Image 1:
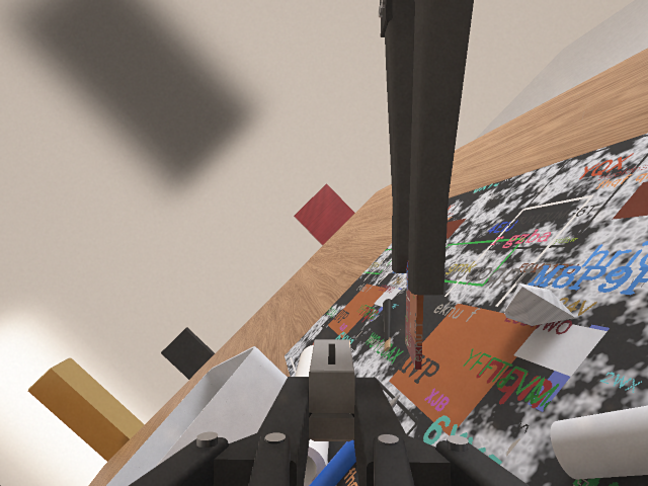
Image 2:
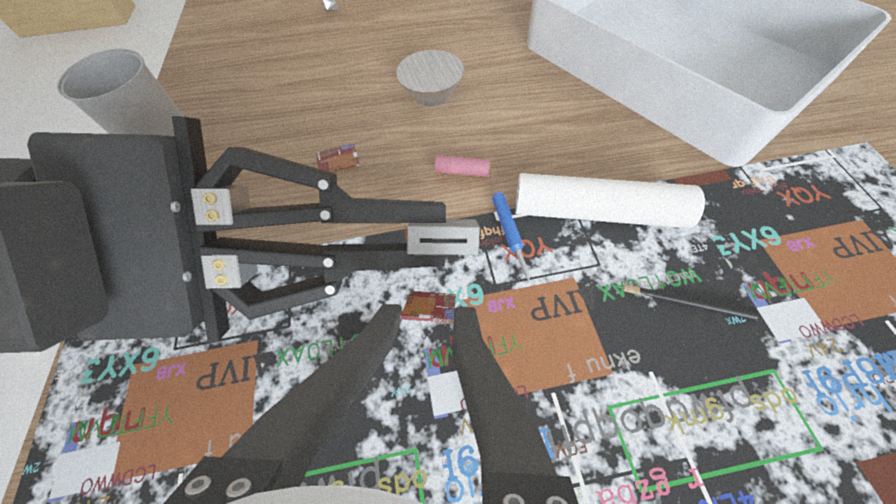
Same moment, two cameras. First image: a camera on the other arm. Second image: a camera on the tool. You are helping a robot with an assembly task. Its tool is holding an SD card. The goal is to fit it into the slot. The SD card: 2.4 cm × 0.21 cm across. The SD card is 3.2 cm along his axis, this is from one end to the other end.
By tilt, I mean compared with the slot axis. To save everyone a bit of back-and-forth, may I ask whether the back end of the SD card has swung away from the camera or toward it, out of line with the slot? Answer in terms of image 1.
Toward
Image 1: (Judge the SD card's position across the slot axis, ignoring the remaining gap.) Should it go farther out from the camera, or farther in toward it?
Farther out from the camera, 2.0 mm.
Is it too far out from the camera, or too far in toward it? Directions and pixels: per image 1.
Too far in toward the camera, 2.0 mm.
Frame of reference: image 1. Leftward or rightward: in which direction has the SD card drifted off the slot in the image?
Rightward
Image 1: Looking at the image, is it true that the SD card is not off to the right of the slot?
No
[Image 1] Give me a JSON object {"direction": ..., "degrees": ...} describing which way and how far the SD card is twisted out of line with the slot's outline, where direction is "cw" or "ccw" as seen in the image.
{"direction": "cw", "degrees": 2.7}
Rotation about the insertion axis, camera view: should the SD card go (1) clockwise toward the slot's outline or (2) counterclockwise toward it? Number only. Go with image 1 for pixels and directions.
2
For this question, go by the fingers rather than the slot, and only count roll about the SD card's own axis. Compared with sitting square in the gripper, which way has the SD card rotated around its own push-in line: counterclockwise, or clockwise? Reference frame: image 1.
It has rotated clockwise, by 2.7 degrees.
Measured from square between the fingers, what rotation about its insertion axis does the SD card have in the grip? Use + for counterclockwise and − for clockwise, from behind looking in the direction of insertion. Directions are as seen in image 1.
-2.7°
